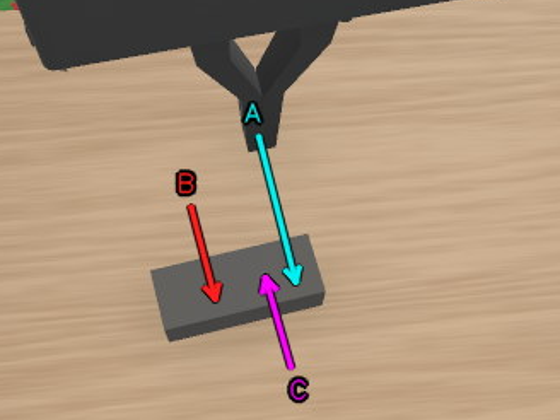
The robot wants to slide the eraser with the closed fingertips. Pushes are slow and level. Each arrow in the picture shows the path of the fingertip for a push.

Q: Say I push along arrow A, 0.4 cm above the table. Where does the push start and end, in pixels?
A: From (258, 136) to (295, 282)

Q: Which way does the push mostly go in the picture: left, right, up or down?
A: down

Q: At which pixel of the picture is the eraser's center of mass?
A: (238, 288)

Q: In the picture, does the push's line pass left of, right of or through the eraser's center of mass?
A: Right of it

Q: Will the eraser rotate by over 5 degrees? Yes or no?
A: Yes
